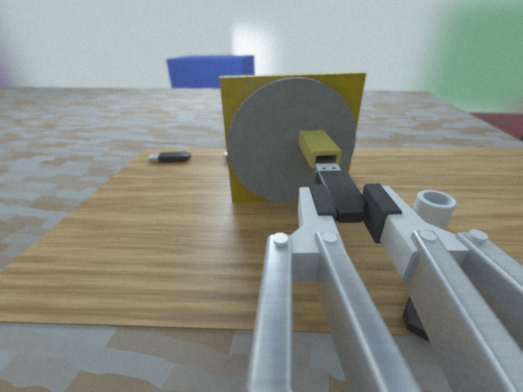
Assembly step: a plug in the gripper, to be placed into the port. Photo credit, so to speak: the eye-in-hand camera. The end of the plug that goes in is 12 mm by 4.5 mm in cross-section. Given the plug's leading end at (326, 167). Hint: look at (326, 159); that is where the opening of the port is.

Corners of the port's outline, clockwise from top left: (316, 155), (336, 154), (335, 162), (315, 163)
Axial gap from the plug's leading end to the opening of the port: 1.35 cm
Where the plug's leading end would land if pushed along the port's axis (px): (319, 157)
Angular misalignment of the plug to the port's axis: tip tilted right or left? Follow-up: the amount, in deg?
Right, 4°
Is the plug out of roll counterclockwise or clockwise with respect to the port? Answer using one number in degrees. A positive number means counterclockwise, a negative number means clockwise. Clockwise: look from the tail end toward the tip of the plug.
0
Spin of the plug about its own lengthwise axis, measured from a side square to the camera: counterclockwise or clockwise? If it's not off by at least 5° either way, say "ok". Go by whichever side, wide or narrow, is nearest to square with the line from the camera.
Clockwise
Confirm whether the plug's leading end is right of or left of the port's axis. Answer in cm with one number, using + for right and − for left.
-0.39
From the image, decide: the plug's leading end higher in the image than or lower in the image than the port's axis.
Higher
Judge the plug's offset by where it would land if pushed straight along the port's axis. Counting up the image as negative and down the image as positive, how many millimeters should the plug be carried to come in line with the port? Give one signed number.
+1.0 mm
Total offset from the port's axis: 0.40 cm
